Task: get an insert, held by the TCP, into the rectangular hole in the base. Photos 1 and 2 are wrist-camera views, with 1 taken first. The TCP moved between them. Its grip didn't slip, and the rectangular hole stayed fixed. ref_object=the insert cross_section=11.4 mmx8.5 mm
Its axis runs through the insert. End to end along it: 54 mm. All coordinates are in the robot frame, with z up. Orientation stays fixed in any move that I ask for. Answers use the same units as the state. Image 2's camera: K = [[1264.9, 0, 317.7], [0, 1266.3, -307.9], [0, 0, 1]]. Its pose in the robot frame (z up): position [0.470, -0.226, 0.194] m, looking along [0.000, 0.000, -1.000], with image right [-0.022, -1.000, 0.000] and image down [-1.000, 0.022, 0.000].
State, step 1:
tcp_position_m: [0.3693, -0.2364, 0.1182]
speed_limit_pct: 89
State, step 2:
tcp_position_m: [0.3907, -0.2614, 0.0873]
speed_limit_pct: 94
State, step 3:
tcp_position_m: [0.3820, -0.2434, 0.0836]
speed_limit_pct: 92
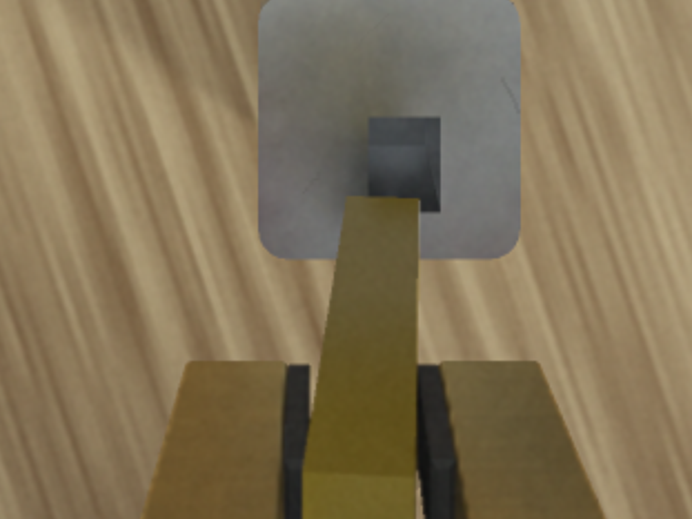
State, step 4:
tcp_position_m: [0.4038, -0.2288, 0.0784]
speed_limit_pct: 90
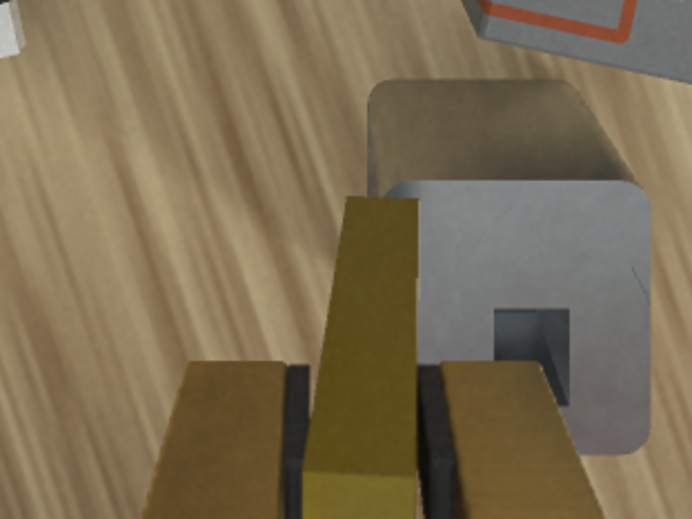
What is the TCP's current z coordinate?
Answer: 0.0784
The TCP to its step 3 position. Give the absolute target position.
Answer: [0.3820, -0.2434, 0.0836]
